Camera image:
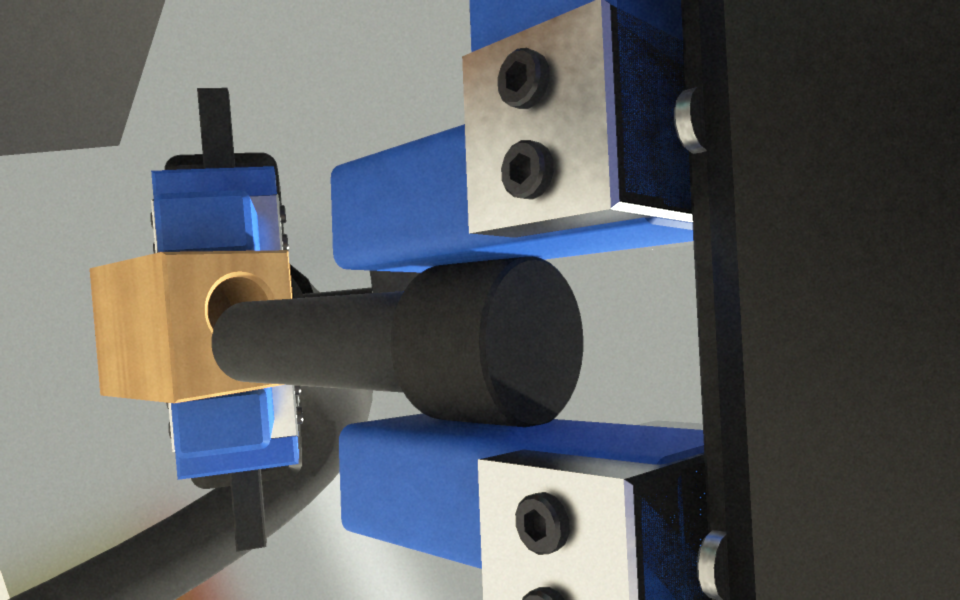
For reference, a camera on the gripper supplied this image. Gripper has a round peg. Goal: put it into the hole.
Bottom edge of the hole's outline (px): (243,344)

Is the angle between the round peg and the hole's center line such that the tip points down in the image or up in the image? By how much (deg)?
Up, 1°
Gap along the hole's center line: 25.1 mm
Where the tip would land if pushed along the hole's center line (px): (185,343)

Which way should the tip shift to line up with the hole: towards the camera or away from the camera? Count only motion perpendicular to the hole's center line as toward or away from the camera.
Away

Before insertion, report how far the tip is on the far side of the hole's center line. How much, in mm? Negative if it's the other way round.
-12.6
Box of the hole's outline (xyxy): [209, 276, 272, 344]
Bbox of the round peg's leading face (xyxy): [211, 301, 283, 381]
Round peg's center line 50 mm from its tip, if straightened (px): (445,337)
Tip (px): (248,341)
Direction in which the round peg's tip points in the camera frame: [-0.75, 0.04, 0.66]
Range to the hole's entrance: 16.3 cm

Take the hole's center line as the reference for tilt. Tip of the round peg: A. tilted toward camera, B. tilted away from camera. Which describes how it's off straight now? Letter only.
A

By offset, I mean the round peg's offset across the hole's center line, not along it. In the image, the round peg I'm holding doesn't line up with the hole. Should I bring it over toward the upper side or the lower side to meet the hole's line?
upper

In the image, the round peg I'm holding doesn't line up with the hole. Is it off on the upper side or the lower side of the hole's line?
lower
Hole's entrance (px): (242,310)
